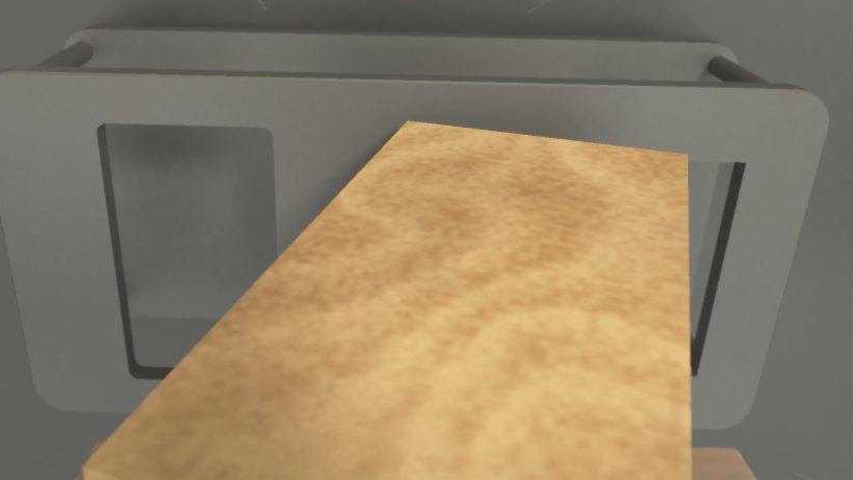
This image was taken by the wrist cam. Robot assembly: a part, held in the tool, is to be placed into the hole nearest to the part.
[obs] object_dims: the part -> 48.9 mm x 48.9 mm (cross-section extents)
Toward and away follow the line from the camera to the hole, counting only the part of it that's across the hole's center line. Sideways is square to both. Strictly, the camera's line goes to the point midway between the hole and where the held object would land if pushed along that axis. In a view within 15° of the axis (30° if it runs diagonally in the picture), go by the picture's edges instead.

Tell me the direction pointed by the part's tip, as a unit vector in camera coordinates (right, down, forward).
[0.35, -0.40, 0.84]

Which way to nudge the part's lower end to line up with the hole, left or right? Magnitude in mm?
Right, 10.8 mm

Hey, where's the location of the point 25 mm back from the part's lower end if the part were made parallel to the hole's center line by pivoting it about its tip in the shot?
(556, 329)

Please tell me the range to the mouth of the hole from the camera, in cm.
16.5 cm

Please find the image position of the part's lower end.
(529, 254)

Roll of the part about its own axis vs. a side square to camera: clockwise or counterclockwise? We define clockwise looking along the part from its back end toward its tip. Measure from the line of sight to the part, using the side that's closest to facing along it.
Counterclockwise

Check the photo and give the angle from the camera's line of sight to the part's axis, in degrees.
31°

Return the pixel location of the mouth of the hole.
(597, 273)

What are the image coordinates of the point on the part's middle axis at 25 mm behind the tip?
(501, 329)

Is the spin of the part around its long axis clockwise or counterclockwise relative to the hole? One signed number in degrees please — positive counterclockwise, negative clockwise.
1

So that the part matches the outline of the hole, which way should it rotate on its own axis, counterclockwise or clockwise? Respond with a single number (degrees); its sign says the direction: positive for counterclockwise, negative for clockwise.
-1

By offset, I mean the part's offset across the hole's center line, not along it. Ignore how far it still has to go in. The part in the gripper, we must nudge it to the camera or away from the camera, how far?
Away from the camera, 18.0 mm.

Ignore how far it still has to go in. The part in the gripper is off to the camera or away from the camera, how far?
To the camera, 18.0 mm.

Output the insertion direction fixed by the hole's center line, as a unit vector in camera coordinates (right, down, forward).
[0.02, -0.39, 0.92]

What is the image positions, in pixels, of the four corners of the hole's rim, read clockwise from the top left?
(484, 156), (746, 162), (696, 376), (466, 370)

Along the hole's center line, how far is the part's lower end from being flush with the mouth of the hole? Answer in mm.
12.8 mm

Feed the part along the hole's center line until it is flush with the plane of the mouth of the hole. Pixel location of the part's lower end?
(518, 224)
